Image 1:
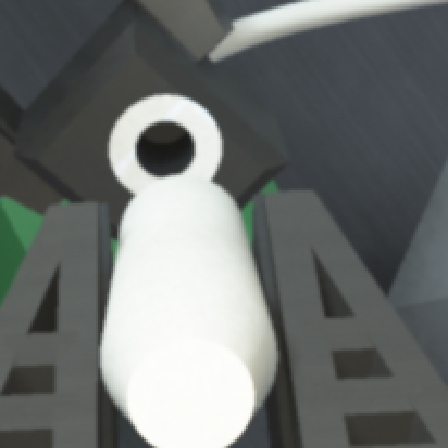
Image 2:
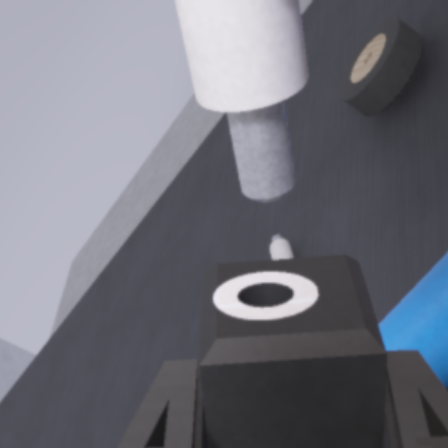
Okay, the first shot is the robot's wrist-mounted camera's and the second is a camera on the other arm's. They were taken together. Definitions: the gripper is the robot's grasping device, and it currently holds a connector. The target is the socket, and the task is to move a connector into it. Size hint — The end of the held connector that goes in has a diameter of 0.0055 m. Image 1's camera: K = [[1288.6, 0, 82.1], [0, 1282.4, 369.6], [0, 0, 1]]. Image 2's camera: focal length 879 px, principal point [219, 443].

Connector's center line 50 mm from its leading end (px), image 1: [190, 386]
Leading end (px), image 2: [269, 192]
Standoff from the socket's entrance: 10.1 mm
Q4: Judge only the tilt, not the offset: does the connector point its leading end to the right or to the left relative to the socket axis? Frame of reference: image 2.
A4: Right
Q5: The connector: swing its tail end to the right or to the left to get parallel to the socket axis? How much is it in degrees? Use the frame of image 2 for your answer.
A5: Right, 7°
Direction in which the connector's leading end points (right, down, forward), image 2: [0.19, 0.71, 0.68]
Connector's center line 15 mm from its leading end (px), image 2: [244, 41]
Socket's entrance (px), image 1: [165, 149]
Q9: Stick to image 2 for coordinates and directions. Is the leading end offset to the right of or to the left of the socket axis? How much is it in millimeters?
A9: Right, 0.9 mm
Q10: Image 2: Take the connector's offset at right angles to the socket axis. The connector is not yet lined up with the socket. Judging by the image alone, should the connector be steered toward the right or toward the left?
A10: Toward the left
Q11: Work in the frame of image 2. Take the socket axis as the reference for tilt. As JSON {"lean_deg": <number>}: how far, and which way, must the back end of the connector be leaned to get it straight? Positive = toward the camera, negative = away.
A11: {"lean_deg": -8}
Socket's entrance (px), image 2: [265, 295]
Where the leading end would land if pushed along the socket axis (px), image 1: [177, 173]
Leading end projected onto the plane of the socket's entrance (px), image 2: [274, 283]
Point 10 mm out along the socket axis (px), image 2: [261, 203]
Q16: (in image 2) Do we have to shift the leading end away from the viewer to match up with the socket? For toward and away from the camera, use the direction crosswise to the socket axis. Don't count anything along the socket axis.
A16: No
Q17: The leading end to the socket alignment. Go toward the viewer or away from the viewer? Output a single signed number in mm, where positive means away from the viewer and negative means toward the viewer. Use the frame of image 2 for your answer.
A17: -2.7
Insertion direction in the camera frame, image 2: [0.08, 0.81, 0.58]
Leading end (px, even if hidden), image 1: [180, 211]
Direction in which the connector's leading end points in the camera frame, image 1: [0.06, -0.32, 0.95]
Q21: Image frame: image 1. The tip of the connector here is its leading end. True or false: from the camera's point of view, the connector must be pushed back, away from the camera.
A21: False
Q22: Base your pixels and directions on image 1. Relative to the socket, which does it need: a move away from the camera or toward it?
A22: toward
